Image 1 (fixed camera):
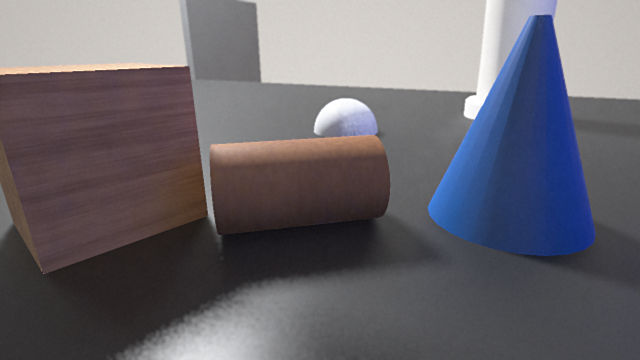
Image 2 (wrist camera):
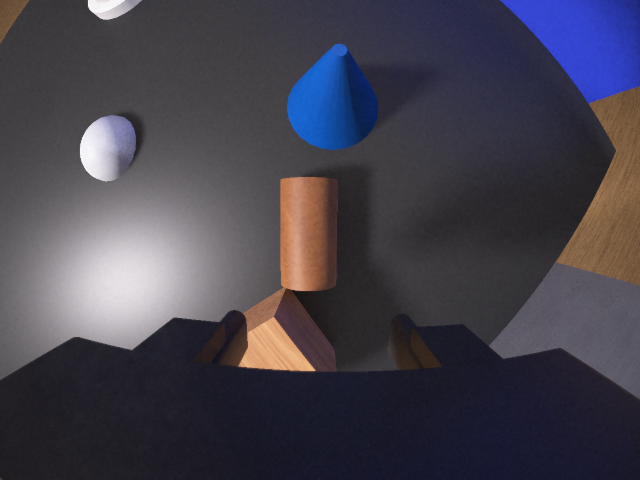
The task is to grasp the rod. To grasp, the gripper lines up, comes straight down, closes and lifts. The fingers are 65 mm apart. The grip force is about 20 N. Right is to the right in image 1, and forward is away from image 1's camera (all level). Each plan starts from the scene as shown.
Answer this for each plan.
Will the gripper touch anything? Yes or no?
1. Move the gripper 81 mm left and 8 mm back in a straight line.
No
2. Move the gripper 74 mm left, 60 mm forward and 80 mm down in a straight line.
Yes
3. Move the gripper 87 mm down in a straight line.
Yes
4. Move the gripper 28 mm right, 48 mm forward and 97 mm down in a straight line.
Yes
